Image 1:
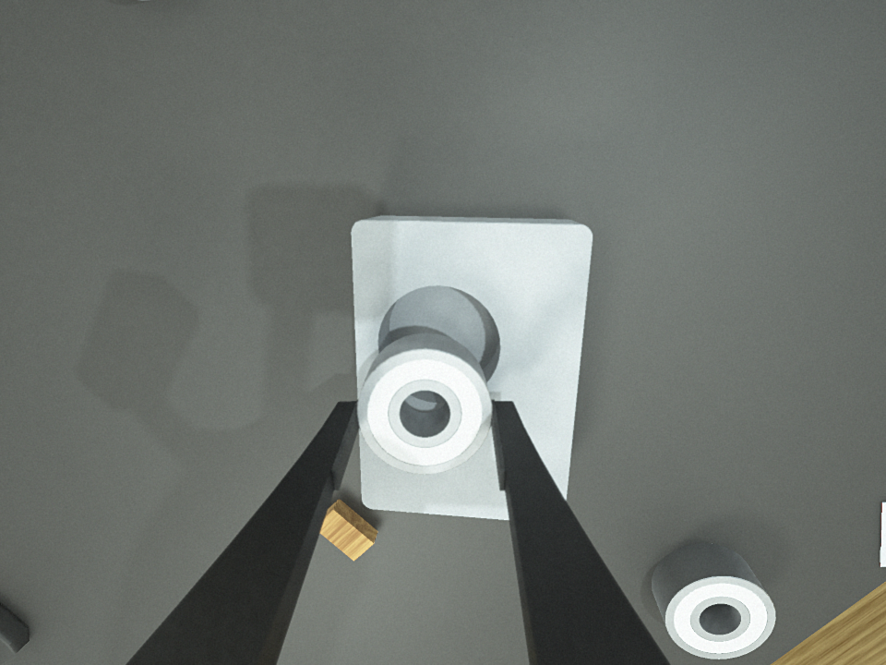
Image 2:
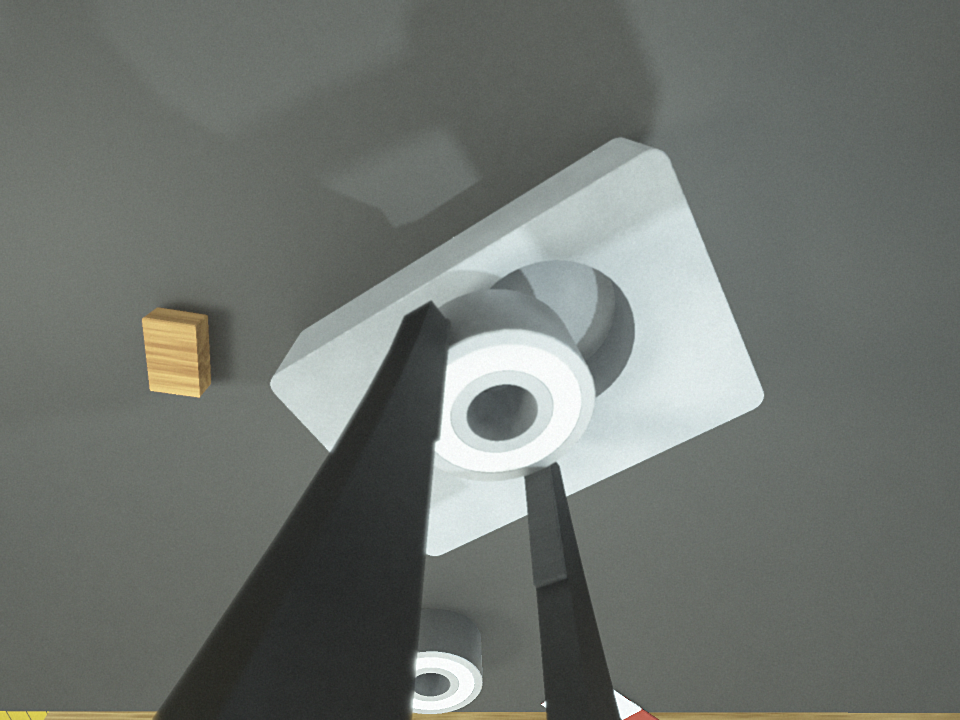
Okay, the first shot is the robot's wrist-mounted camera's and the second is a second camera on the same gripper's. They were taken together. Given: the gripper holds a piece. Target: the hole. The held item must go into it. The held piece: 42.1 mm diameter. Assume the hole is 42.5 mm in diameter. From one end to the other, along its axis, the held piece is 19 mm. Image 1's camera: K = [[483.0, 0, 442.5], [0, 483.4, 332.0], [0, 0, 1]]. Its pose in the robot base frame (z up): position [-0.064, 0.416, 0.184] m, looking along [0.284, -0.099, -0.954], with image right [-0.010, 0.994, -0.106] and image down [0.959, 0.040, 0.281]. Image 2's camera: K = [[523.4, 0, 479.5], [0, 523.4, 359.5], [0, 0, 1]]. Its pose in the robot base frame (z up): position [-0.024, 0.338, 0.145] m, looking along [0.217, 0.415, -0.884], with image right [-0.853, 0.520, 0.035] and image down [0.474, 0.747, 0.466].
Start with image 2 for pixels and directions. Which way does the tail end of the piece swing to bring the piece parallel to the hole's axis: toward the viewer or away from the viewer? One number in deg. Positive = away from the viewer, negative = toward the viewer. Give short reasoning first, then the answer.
Leading end at (490, 366)
10 mm back along its center line: (496, 389)
If it were straight, that would be at (492, 386)
The difference has a component of 4.1 px away from the viewer
At about 3.7 px/mm, that's 4.1 / 3.7 = 1.1 mm
Its tail end leans asin(1.1 / 10) = 6° that way, so its leading end points toward the viewer
Final answer: -6
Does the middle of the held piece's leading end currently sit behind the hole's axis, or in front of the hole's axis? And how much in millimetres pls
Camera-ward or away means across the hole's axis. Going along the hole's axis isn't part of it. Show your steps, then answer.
Image 2: leading end at (490, 366), hole at (550, 342)
Image 1: leading end at (425, 391), hole at (438, 346)
Let g be the gap along the axis, d the offset away from image 2's camera, and s the offset to the right in image 2
s ≈ -16.1 mm
In image 2 it looks 0.6 mm out along the axis: 0.46 g + 0.88 d + 0.12 s = 0.6
In image 1 it looks 1.3 mm across the axis (right is positive): 1.0 d - 0.02 s = 1.3
Solving: g = 3.6 mm, d = 1.0 mm
Final answer: 1.0 mm behind
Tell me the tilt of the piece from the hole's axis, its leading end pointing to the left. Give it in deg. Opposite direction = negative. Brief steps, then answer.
Leading end at (490, 366)
10 mm back along its center line: (496, 389)
If it were straight, that would be at (492, 386)
The difference has a component of 3.0 px to the right
At about 4.29 px/mm, that's 3.0 / 4.29 = 0.7 mm
Its tail end leans asin(0.7 / 10) = 4° that way, so its leading end points to the left
Final answer: 4
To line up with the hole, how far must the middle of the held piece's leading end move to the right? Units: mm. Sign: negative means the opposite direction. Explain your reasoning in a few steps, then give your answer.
Leading end at (490, 366), hole at (550, 342)
Gap along the axis ≈ 3.3 mm
Pushed straight in, it lands at (489, 360)
Its miss has a component of 63.8 px to the left
Scale that way ≈ 3.97 px/mm
Offset = 63.8 / 3.97 = 16.1 mm
Final answer: 16.1
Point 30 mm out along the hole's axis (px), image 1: (426, 378)
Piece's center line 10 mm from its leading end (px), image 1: (425, 402)
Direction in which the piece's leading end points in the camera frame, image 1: [-0.02, -0.25, 0.97]
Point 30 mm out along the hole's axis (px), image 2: (573, 407)
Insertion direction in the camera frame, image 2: [-0.03, -0.47, 0.88]
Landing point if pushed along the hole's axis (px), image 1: (427, 387)
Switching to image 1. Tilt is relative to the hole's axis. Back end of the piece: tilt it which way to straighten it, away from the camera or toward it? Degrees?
Away from the camera, 4°
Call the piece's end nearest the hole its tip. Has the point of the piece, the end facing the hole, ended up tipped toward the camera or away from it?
Away from it
